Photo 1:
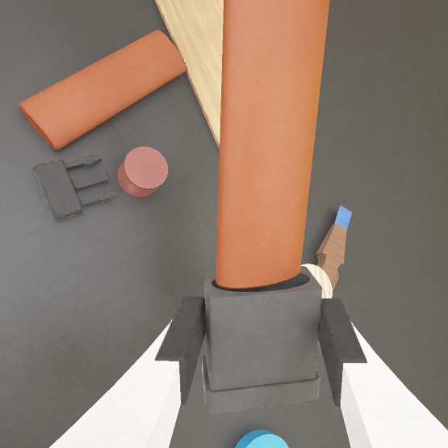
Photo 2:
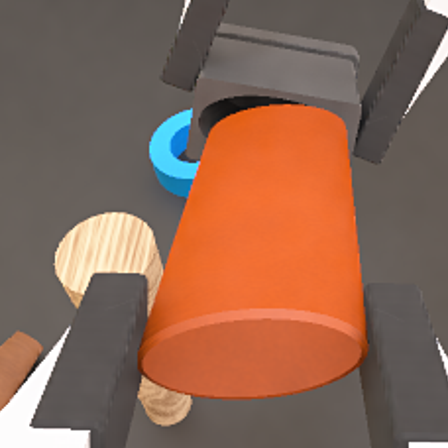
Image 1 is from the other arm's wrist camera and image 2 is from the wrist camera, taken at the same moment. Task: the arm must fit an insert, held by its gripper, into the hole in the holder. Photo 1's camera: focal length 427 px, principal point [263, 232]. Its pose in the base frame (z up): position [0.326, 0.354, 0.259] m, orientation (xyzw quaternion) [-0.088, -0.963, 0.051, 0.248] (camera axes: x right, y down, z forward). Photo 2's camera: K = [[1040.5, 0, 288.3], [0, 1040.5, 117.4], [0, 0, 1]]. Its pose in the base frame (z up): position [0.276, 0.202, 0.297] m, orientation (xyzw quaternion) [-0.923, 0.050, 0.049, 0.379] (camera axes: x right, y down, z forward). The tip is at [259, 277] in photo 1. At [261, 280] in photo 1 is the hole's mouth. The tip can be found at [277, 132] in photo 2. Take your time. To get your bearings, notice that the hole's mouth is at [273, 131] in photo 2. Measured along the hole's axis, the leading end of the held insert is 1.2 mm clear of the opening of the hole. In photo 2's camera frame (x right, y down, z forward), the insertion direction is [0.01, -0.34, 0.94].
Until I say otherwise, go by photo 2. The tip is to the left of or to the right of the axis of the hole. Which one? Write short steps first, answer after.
Tip at [277, 132], hole at [273, 131]
Gap along the axis ≈ 1.2 mm
Pushed straight in, it lands at [277, 130]
Its miss has a component of 4.1 px to the right
Scale that way ≈ 4.53 px/mm
Offset = 4.1 / 4.53 = 0.9 mm
Answer: right
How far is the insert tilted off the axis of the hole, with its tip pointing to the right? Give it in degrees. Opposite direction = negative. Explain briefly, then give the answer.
Tip at [277, 132]
50 mm back along its center line: [267, 216]
If it were straight, that would be at [272, 233]
The difference has a component of 5.8 px to the left
At about 5.76 px/mm, that's 5.8 / 5.76 = 1.0 mm
Its tail end leans asin(1.0 / 50) = 1° that way, so its tip points to the right
Answer: 1
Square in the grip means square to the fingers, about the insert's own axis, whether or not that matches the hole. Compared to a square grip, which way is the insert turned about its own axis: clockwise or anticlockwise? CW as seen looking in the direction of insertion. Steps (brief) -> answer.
Across its tip, its midline runs from [214, 137] to [339, 127]
Square in the fingers, that would run from [214, 129] to [339, 135]
So it's rolled about 8° anticlockwise
Answer: anticlockwise
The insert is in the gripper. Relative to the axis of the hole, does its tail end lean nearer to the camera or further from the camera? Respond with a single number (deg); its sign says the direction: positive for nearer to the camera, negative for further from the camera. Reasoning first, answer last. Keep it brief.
If it were straight, the insert would be seen about 21° from end-on
It's seen about 17° from end-on
Its tail end leans 21 - 17 = 4° nearer to the camera, so its tip points further from the camera
Answer: 4
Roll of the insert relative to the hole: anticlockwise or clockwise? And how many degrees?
15° anticlockwise
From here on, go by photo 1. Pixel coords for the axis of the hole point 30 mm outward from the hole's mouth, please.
[264, 191]
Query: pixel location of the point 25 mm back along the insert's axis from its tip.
[264, 205]
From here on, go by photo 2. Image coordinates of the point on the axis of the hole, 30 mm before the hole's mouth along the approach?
[269, 186]
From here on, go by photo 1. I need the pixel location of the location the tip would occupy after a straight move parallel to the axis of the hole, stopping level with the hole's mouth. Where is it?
[259, 281]
